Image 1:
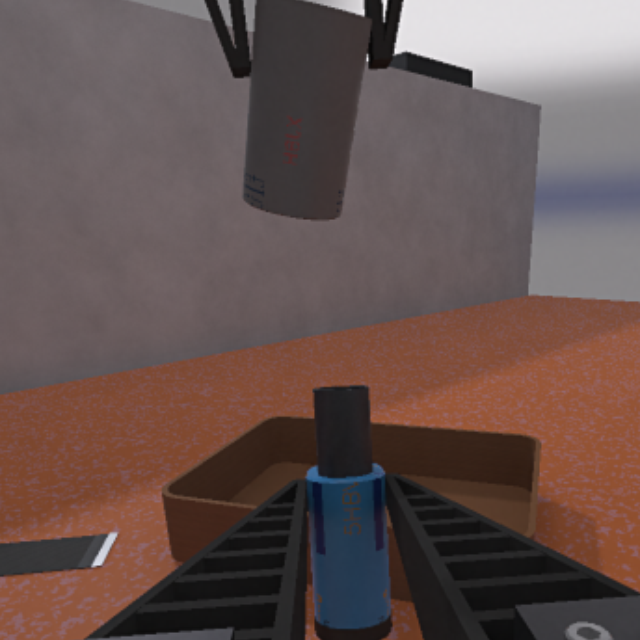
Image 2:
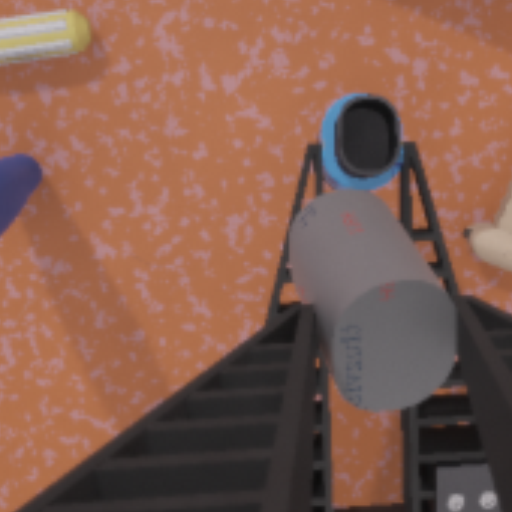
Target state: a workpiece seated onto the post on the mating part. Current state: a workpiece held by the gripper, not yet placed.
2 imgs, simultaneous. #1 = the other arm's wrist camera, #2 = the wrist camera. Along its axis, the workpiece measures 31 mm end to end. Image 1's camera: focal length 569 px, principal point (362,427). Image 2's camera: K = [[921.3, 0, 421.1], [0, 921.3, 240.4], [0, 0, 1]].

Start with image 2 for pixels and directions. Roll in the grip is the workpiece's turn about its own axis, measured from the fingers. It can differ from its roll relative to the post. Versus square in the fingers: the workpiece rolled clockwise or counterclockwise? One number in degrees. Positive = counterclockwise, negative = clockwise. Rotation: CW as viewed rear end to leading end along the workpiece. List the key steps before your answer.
Across its leading end, its midline runs from (289,255) to (394,240)
Square in the fingers, that would run from (289,257) to (394,239)
So it's rolled about 2° clockwise
Answer: -2
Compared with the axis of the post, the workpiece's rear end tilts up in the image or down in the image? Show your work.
Leading end at (342,248)
30 mm back along its center line: (394,344)
If it were straight, that would be at (353,257)
The difference has a component of 90.4 px down in the image
At about 6.98 px/mm, that's 90.4 / 6.98 = 13.0 mm
Its rear end leans asin(13.0 / 30) = 26° that way, so its leading end points up in the image
Answer: down
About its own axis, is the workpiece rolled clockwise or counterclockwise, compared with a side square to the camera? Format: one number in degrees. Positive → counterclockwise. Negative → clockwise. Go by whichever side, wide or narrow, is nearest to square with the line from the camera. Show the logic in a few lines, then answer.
Across its leading end, its midline runs from (289,255) to (394,240)
Square to the camera, that would run from (294,273) to (390,222)
So it's rolled about 23° clockwise
Answer: -23
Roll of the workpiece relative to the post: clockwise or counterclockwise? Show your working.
Across its leading end, its midline runs from (289,255) to (394,240)
Matched to the post, that would run from (289,252) to (394,243)
So it's rolled about 3° counterclockwise
Answer: counterclockwise
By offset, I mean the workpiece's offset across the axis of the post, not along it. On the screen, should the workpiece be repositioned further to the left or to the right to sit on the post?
It should be repositioned further to the right.
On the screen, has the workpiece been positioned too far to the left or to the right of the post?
It has been positioned too far to the left.
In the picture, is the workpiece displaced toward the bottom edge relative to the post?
Yes
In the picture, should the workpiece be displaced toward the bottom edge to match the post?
No
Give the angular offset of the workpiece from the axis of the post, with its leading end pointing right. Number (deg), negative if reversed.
-12
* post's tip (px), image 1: (340,387)
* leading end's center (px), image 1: (292,203)
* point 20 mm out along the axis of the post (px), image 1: (336,303)
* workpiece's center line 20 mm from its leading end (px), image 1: (306,84)
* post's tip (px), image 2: (369,134)
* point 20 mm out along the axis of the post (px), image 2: (377,126)
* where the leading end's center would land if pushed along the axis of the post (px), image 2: (334,240)
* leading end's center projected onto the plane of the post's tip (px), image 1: (304,395)
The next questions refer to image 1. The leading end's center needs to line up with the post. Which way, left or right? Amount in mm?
8.1 mm right
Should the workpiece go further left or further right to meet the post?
right
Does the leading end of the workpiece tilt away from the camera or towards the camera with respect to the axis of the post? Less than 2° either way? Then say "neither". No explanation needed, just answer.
away
